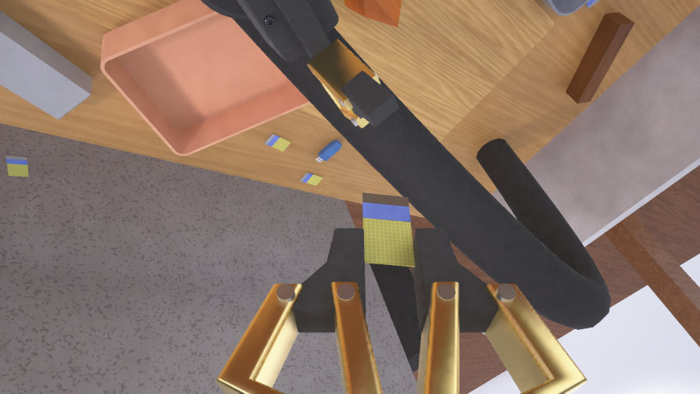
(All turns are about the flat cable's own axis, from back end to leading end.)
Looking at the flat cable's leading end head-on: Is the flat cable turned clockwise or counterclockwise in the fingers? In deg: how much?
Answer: 9° counterclockwise
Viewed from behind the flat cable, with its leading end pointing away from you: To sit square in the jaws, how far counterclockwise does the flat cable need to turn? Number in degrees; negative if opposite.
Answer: 9
